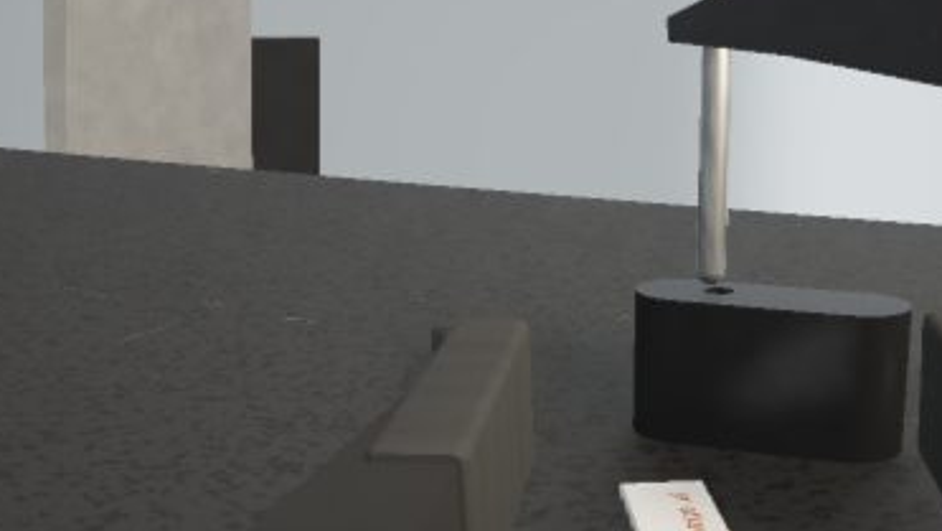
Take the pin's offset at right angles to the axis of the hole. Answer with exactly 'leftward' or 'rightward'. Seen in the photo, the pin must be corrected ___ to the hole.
rightward
